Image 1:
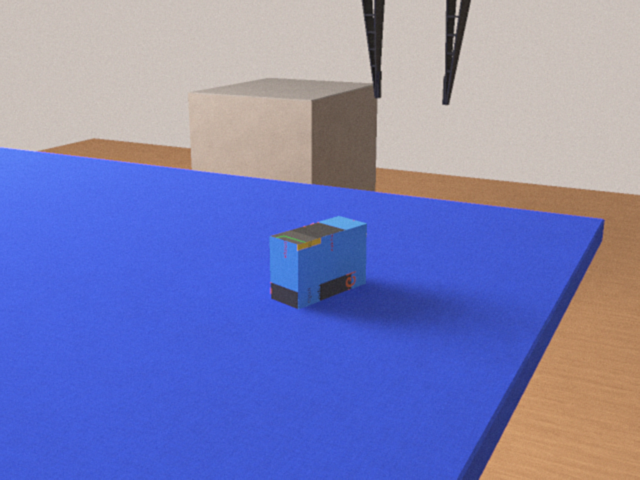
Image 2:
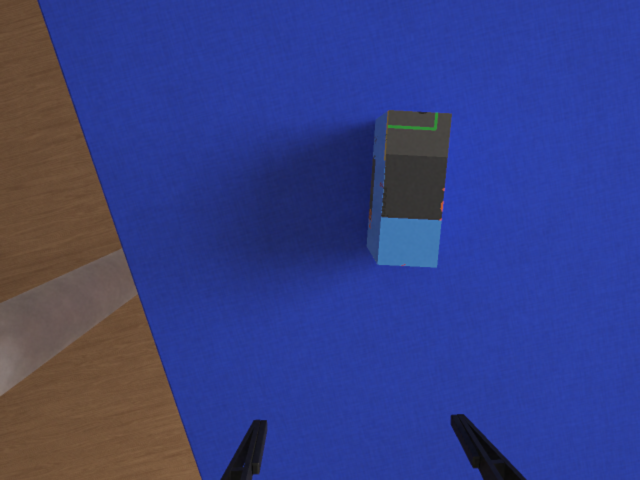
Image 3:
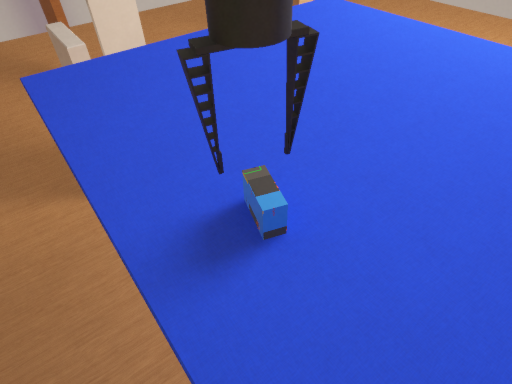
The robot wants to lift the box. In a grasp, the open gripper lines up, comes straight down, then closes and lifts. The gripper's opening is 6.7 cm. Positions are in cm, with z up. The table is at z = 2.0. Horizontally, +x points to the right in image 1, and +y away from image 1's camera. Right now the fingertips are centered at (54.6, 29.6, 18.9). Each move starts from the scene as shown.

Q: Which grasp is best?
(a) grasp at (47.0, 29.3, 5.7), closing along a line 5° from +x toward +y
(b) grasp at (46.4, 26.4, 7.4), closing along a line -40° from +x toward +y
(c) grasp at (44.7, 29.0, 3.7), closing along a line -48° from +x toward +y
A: (b)

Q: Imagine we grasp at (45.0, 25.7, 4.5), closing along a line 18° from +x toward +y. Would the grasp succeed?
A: No

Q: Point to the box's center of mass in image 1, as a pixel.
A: (319, 260)
